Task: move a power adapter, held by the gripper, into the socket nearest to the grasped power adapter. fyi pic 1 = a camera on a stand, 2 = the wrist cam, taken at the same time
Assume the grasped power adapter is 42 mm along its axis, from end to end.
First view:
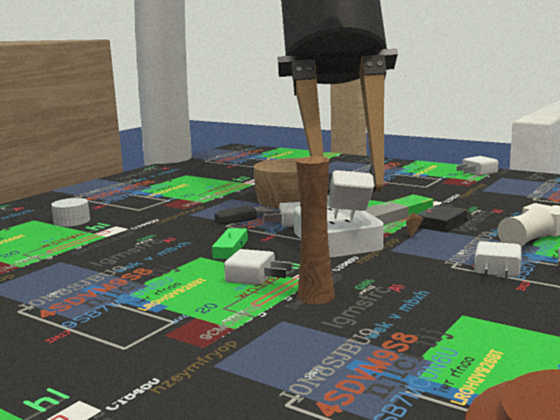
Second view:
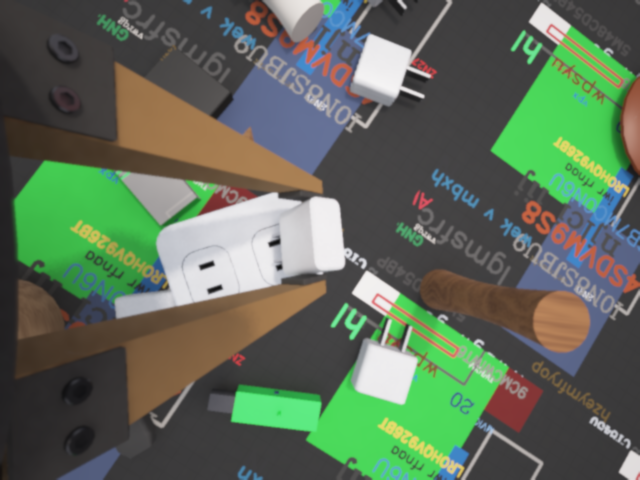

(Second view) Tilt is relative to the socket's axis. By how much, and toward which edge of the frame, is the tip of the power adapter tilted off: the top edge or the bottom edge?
9° toward the bottom edge
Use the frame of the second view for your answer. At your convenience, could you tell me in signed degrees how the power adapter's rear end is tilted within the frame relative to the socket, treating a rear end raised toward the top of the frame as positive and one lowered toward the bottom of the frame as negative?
+9°
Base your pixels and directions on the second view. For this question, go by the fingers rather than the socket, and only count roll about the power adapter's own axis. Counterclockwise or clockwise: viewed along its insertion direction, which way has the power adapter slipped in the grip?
It has slipped clockwise in the grip.
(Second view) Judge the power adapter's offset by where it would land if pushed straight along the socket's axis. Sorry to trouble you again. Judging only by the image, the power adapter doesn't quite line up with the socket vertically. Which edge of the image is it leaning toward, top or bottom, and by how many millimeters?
Top, 2.7 mm
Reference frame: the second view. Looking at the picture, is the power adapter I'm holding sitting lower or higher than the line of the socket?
higher
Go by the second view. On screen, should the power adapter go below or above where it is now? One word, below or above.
below
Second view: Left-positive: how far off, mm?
0.9 mm
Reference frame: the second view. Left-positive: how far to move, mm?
-0.9 mm
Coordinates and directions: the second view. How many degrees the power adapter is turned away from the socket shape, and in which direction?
16° clockwise
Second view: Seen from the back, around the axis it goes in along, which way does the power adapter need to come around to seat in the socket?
Counterclockwise
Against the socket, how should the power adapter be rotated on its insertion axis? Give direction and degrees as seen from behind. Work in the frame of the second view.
Anticlockwise 16°
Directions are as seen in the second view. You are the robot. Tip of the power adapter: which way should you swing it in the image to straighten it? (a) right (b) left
a
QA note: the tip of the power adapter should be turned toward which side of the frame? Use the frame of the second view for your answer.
Right
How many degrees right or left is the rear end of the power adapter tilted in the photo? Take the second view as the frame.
31° right.
